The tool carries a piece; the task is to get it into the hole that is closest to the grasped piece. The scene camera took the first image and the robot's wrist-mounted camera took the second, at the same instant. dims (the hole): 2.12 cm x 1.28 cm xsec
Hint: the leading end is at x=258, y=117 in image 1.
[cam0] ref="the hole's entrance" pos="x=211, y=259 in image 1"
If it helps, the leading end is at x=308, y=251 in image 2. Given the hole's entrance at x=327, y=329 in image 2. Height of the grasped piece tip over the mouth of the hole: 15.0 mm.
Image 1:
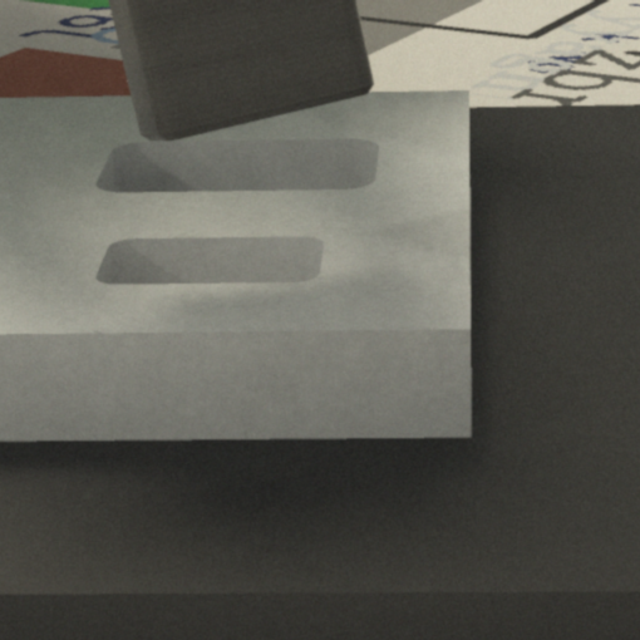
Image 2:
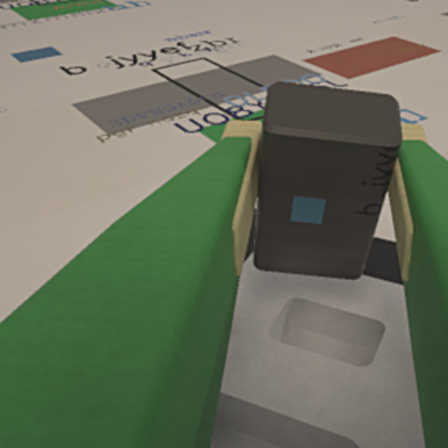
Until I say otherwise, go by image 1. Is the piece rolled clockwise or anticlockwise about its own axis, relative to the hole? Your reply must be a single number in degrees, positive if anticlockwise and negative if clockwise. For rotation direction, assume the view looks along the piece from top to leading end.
21
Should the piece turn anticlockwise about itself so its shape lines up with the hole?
No
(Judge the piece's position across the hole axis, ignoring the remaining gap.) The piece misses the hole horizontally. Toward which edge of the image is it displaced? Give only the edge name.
right
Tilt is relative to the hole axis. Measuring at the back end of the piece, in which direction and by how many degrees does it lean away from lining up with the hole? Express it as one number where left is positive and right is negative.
+10°
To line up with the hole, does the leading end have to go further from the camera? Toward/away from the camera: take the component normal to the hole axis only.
Yes
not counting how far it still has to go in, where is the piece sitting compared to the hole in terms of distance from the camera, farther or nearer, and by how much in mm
nearer, 4 mm
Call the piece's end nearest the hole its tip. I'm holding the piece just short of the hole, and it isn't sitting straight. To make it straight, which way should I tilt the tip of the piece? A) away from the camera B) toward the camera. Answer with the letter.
A
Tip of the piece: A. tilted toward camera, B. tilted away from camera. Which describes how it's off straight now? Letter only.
A
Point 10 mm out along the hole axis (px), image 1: x=205, y=159
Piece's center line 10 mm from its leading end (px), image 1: x=233, y=8
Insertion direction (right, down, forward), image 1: [0.03, 0.90, 0.43]
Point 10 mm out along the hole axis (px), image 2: x=328, y=290
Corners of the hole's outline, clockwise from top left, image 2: x=290, y=295, x=388, y=323, x=369, y=370, x=263, y=336
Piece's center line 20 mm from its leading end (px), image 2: x=321, y=178
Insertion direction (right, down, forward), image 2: [-0.01, 0.87, 0.50]
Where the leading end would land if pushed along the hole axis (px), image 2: x=308, y=310
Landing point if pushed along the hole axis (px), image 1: x=265, y=272
